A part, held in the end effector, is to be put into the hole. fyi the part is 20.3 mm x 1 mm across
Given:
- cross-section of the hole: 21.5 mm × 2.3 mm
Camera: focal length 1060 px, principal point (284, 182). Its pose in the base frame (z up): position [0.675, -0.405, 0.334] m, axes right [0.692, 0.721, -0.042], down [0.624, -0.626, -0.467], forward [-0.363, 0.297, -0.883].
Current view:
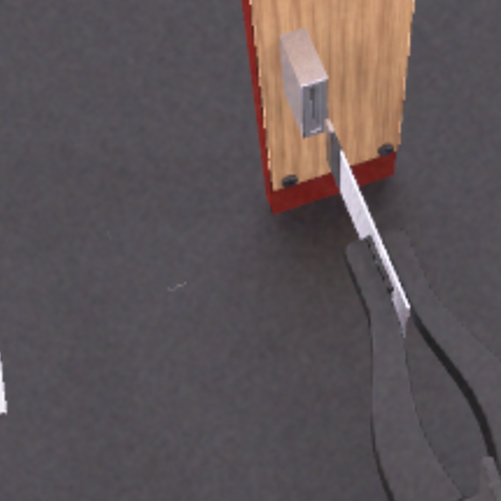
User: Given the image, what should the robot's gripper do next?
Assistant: It's lined up and straight, so guide it straight in.
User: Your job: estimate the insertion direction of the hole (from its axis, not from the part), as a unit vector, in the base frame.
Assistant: [-0.91, 0.42, 0.00]
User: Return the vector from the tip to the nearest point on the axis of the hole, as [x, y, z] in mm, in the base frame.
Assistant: [0.0, 0.1, 0.0]
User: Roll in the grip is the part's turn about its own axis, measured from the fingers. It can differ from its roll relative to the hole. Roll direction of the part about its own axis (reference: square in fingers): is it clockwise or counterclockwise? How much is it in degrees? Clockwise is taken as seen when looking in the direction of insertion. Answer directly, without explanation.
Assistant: 0 degrees
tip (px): (327, 139)
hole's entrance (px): (315, 110)
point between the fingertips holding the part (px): (371, 239)
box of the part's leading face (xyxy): [325, 118, 329, 159]
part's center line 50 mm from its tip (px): (399, 307)
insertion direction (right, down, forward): [-0.33, -0.83, 0.45]
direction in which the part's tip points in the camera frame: [-0.33, -0.83, 0.46]
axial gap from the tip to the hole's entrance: 9.5 mm
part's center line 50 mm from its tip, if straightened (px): (399, 308)
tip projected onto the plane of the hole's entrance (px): (315, 110)
